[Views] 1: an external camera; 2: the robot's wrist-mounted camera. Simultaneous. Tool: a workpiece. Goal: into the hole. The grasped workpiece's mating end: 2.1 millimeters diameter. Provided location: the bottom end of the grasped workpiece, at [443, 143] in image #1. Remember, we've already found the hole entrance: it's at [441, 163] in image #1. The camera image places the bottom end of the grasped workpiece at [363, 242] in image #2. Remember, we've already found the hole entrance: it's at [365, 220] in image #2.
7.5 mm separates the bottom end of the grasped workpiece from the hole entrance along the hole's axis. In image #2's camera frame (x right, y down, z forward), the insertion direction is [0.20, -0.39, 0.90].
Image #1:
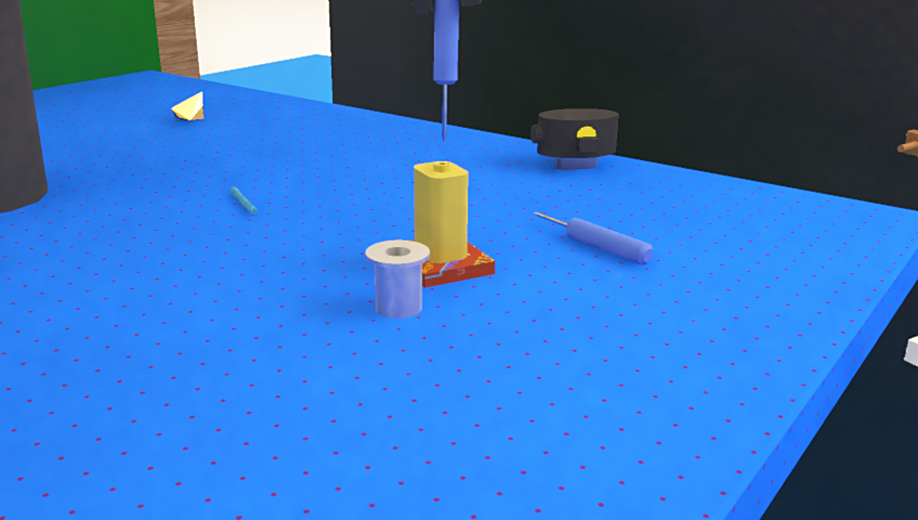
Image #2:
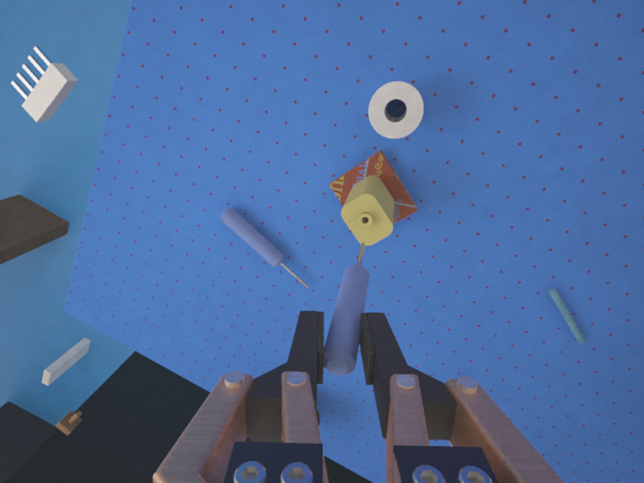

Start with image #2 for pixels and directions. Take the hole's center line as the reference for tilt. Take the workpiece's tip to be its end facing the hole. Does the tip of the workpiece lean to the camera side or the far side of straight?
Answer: It leans to the camera side, by 6°.
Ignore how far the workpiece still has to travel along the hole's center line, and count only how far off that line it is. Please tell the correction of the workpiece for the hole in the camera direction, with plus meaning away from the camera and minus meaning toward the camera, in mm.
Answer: -8.4 mm
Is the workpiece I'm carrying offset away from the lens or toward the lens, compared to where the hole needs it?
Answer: It's offset away from the lens.
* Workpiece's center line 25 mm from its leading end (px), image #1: [445, 89]
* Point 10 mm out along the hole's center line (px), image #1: [441, 142]
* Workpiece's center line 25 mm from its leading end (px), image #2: [357, 270]
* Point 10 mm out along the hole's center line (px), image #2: [363, 227]
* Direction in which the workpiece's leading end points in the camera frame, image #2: [0.20, -0.48, 0.85]
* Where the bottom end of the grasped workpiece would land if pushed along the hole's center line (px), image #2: [365, 236]
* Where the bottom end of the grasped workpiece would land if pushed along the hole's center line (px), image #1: [443, 158]
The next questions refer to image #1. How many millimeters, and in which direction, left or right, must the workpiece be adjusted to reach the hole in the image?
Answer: 1.1 mm, left
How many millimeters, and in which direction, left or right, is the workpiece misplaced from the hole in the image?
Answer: 1.1 mm, right
